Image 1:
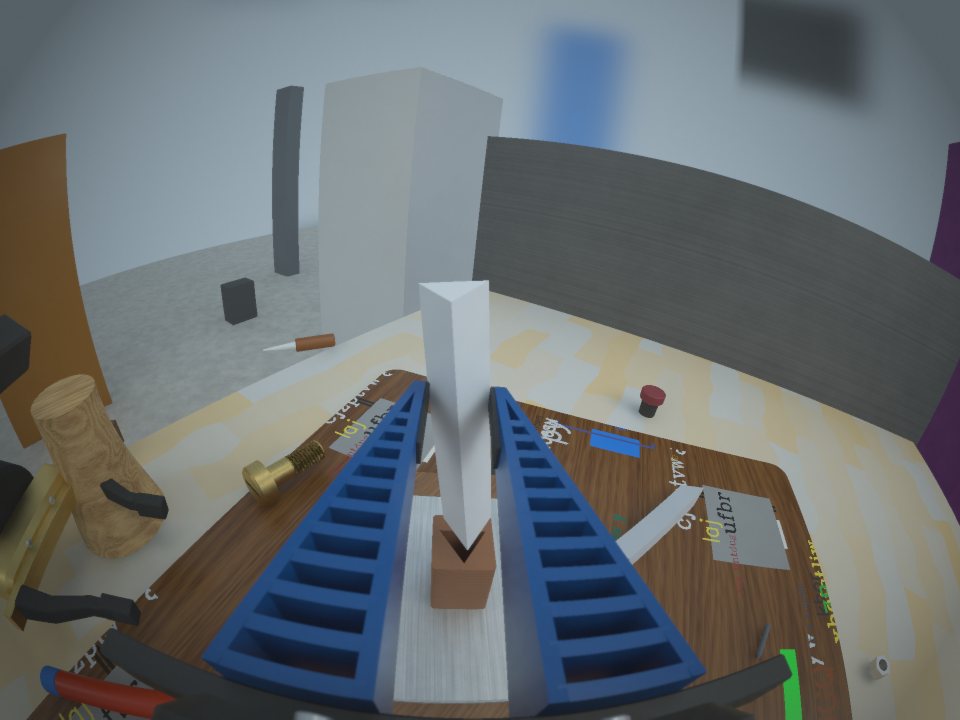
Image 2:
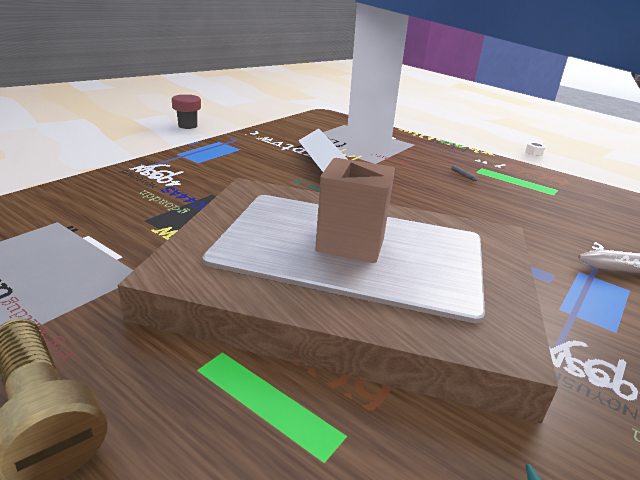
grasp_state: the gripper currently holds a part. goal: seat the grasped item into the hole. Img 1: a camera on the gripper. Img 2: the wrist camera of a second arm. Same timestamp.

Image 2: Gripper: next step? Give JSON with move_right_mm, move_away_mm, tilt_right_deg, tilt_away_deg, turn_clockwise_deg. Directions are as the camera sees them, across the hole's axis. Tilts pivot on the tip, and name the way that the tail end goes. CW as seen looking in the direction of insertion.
{"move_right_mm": -0.8, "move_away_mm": -0.8, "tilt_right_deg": 1, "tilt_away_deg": 7, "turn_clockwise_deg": -2}
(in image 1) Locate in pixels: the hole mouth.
(463, 541)
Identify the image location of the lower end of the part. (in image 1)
(467, 527)
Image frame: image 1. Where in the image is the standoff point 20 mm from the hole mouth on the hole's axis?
(466, 513)
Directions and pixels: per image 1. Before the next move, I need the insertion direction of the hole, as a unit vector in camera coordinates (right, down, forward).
[-0.11, 0.88, 0.46]
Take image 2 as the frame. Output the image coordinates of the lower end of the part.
(363, 148)
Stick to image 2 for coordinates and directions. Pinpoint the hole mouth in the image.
(359, 171)
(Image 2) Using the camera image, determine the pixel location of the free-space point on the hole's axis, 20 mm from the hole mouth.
(364, 129)
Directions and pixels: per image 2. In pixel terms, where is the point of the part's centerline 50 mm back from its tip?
(375, 31)
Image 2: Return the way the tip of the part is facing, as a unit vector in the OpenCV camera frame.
[-0.04, 0.80, 0.60]
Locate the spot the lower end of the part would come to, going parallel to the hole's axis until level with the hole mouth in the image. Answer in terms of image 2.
(361, 171)
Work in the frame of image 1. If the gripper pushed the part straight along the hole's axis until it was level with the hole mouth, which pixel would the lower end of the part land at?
(465, 542)
